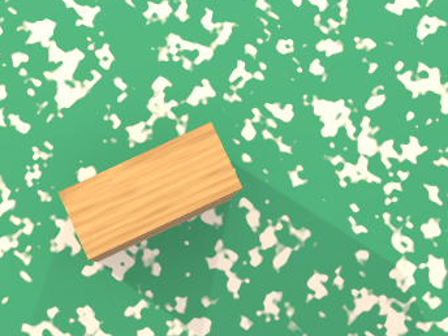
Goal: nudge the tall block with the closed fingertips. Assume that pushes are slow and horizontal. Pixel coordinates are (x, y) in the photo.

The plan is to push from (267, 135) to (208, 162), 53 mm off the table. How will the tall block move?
It slides along with almost no turn.
